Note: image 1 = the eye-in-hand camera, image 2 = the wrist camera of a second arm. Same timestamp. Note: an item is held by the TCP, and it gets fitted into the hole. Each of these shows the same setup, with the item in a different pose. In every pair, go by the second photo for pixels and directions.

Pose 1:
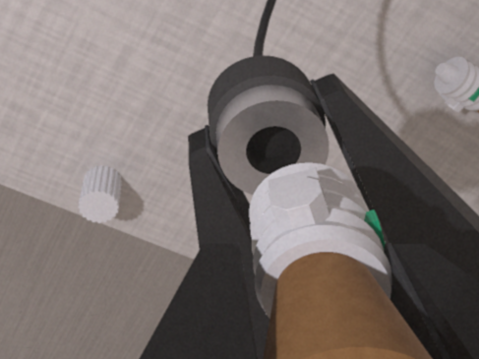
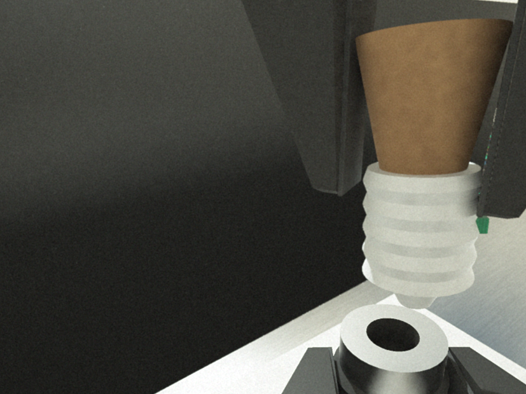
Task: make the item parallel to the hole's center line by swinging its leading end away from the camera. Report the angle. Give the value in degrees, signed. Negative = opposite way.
3
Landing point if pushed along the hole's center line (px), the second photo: (408, 346)

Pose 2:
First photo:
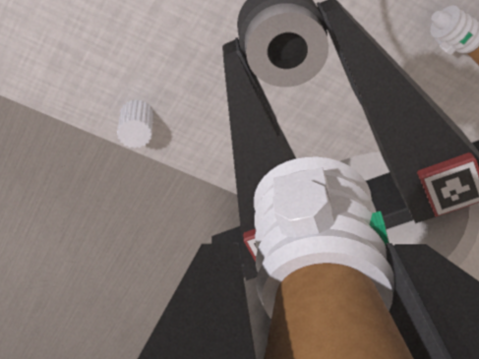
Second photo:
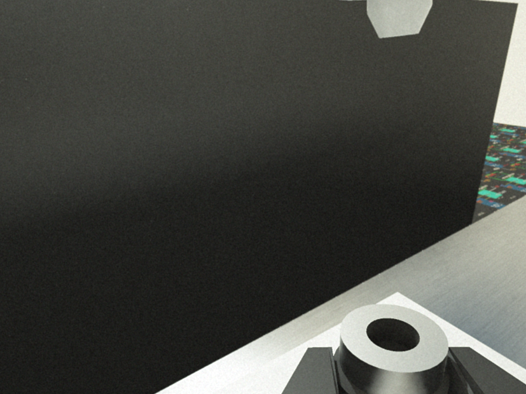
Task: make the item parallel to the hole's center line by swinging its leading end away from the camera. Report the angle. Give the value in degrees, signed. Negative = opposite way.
-3
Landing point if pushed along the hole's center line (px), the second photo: (373, 328)

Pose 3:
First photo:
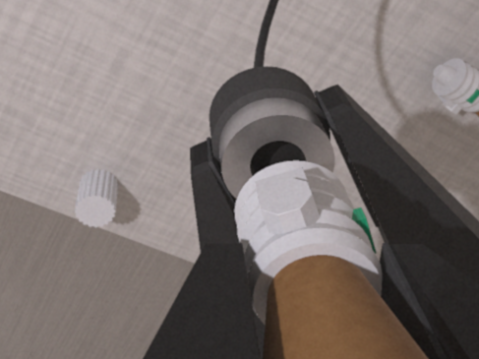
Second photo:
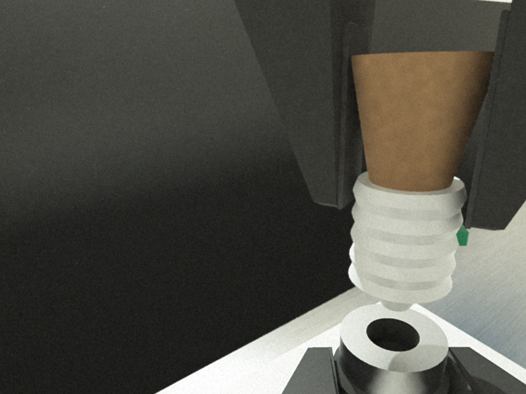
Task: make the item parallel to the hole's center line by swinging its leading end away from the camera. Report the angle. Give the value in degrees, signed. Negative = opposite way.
0
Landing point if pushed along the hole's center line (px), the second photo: (392, 333)

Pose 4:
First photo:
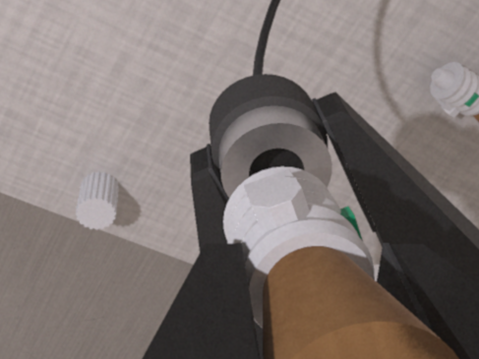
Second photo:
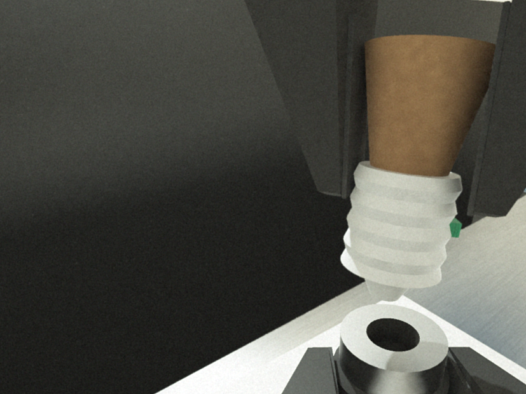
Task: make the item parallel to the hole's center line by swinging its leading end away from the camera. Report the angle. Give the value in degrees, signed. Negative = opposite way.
7
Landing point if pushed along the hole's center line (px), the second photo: (380, 331)

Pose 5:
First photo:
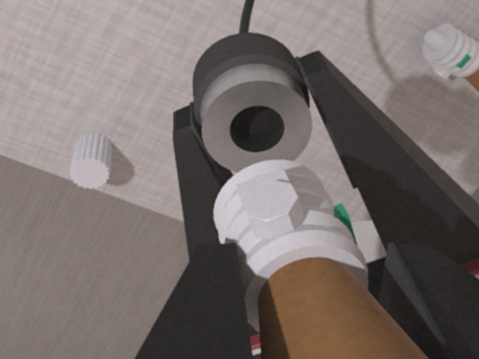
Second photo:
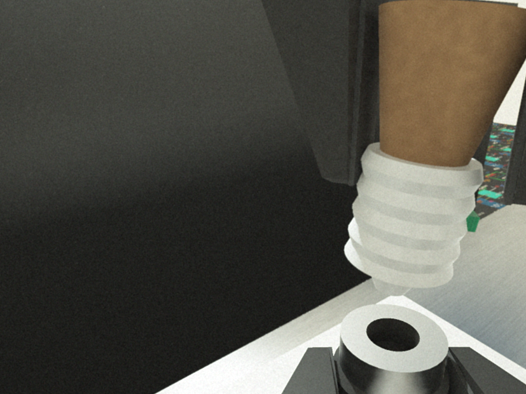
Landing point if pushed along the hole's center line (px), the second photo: (384, 342)

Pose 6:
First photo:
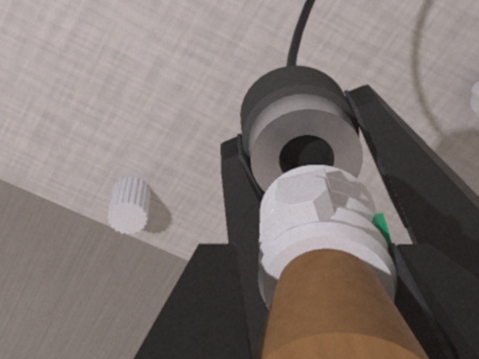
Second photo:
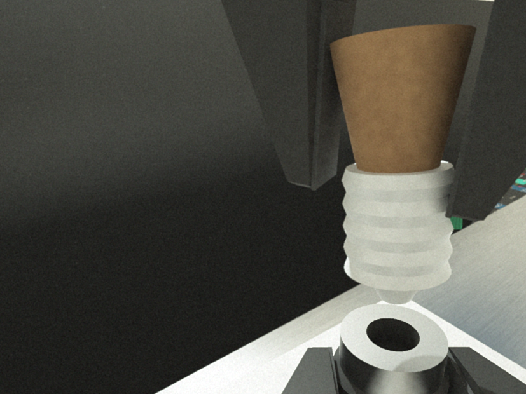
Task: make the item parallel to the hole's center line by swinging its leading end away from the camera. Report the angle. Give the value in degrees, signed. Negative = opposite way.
3
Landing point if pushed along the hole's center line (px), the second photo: (391, 339)
